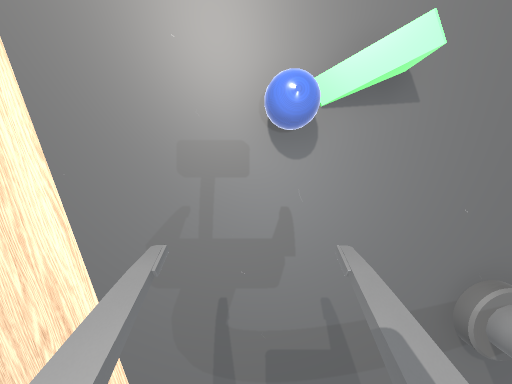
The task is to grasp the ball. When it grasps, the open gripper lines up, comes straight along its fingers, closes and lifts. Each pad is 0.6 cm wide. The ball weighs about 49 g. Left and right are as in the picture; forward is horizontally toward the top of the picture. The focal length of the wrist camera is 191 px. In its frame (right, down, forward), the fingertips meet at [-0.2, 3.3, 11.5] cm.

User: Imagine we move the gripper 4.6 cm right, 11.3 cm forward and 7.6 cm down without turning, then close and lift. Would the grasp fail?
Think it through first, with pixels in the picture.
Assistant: Open fingertips: [248, 100] and [353, 102]
Their height above the table: 3.3 cm
Way in: clear.
The fingers overlap it by 2.0 cm from their tips.
Width at the pads: 5.1 cm
Once gripped, the pads press on it about 15° from head-on.
Weight: about 49 g
Center of mass: [291, 100]
The pads can hold that.
Answer: No

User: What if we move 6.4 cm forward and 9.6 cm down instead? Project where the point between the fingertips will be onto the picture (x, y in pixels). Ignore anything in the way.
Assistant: [252, 156]

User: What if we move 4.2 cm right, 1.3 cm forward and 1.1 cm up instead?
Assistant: [329, 232]

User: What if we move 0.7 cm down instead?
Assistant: [252, 243]

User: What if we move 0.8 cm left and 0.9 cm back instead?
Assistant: [239, 262]

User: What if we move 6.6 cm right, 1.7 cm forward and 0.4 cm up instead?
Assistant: [366, 221]

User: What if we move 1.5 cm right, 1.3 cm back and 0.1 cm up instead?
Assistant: [277, 269]

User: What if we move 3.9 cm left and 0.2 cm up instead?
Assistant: [185, 249]

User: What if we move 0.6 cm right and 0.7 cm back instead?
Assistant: [262, 258]
